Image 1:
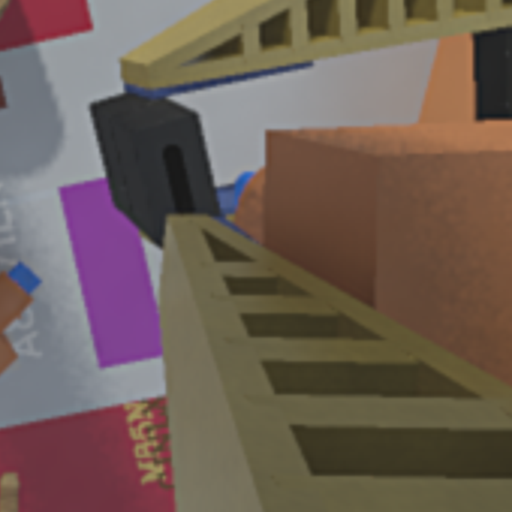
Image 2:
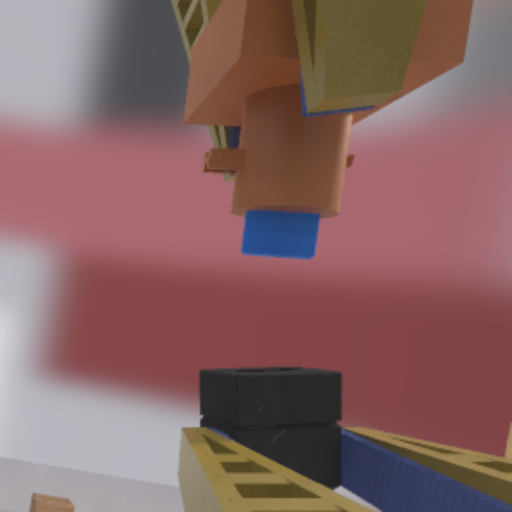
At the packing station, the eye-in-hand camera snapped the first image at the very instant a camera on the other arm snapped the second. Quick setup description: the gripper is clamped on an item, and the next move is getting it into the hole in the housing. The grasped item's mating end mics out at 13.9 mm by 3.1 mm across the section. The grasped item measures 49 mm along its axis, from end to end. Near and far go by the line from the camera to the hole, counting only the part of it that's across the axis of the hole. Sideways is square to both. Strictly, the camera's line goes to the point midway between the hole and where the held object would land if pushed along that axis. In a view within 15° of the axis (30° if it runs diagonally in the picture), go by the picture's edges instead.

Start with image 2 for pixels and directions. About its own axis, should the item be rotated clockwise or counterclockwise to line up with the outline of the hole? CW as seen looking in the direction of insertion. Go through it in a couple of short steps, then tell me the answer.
Across its tip, its midline runs from (243, 253) to (310, 258)
Matched to the hole, that would run from (248, 253) to (304, 259)
So it's rolled about 15° clockwise
So: counterclockwise

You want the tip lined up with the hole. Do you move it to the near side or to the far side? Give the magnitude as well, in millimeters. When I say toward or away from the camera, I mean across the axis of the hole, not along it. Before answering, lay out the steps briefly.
Image 2: tip at (276, 256), hole at (267, 370)
Image 1: tip at (245, 217), hole at (178, 181)
Let g be the gap along the axis, d the offset away from image 2's camera, and s the offset to the right in image 2
s ≈ 1.6 mm
In image 2 it looks 23.5 mm out along the axis: 1.0 g + 0.09 d = 23.5
In image 1 it looks 10.1 mm out along the axis: 0.48 g - 0.86 d - 0.17 s = 10.1
Solving: g = 23.4 mm, d = 1.0 mm
So: near side, 1.0 mm

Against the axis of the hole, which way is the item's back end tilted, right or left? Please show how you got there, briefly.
Tip at (276, 256)
30 mm back along its center line: (297, 106)
If it were straight, that would be at (277, 108)
The difference has a component of 20.7 px right
At about 6.11 px/mm, that's 20.7 / 6.11 = 3.4 mm
Its back end leans asin(3.4 / 30) = 7° that way, so its tip points left
So: right

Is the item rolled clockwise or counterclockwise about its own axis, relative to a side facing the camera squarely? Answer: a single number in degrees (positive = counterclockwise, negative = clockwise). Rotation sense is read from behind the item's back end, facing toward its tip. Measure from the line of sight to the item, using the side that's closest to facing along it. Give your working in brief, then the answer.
Across its tip, its midline runs from (243, 253) to (310, 258)
Square to the camera, that would run from (240, 255) to (315, 257)
So it's rolled about 25° counterclockwise
So: 25

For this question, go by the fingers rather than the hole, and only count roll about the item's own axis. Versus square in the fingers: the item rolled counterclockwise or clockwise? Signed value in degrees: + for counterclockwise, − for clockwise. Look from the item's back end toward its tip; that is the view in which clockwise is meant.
3

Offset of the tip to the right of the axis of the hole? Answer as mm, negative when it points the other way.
1.6

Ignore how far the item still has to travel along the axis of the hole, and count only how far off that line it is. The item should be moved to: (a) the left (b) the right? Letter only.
a
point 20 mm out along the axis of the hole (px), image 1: (235, 221)
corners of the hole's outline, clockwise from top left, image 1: (160, 147), (179, 142), (196, 215), (177, 220)
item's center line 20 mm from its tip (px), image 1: (332, 254)
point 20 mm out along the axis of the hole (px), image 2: (267, 273)
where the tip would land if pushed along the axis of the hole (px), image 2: (276, 370)
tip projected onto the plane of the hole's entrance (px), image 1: (177, 171)
